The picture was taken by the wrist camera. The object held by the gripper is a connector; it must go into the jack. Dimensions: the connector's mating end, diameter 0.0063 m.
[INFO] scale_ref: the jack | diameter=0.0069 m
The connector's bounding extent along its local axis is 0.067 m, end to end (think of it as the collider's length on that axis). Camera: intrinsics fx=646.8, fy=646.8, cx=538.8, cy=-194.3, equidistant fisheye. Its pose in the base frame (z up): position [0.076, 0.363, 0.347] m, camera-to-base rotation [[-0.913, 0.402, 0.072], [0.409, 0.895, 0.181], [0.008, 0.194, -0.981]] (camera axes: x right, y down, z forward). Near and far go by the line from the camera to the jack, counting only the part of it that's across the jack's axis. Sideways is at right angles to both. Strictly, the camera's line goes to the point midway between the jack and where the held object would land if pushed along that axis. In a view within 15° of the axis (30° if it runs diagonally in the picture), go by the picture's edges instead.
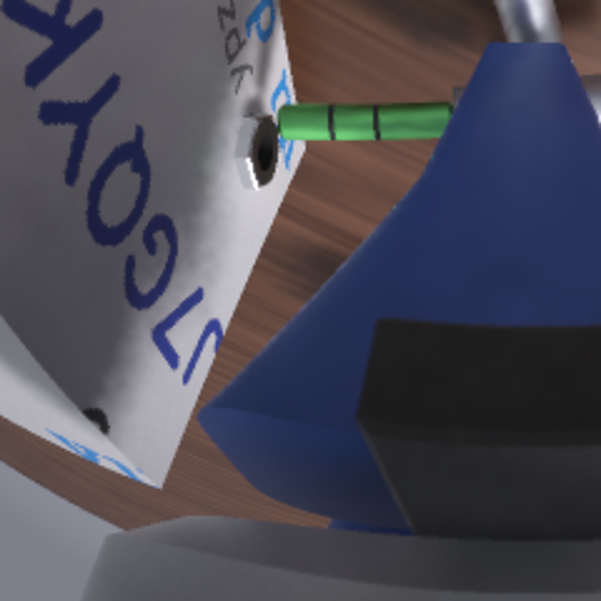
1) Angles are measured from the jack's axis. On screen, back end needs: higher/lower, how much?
Lower, 7°

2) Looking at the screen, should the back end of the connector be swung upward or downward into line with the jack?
downward

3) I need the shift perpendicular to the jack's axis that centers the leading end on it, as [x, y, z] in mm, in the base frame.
[1.7, 3.6, 3.9]

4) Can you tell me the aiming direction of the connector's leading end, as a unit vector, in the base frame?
[0.89, -0.42, 0.17]

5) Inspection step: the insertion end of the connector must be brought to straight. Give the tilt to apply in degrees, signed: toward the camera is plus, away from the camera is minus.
-7°

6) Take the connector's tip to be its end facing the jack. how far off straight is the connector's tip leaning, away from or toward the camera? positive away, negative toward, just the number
-7°
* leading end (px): (279, 121)
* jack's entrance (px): (265, 151)
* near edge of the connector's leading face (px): (276, 120)
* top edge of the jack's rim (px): (267, 132)
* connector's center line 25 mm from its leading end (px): (425, 120)
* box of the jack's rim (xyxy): [257, 132, 273, 171]
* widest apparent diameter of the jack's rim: 39 px
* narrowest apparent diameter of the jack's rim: 15 px
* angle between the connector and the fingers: 100 degrees
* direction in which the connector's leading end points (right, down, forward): [-0.98, 0.02, -0.18]
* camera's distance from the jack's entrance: 11.7 cm
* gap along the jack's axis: 1.9 mm
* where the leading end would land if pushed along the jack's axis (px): (268, 120)
